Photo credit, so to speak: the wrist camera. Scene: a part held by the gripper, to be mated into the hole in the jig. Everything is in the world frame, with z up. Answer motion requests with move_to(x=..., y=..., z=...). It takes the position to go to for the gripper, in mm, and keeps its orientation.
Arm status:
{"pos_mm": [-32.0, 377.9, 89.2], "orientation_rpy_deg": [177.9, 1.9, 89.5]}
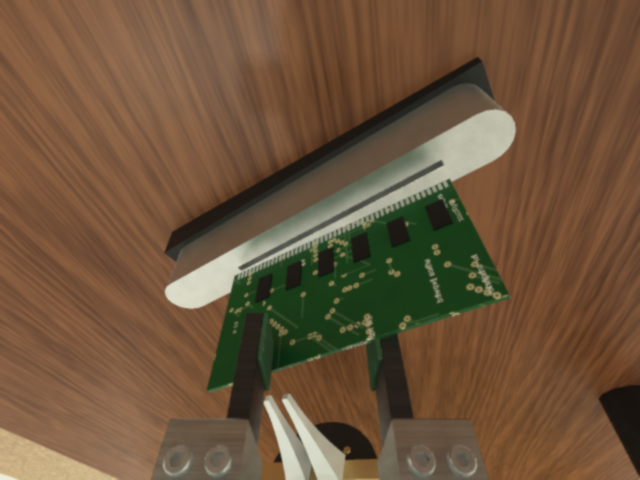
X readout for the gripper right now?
-32.0
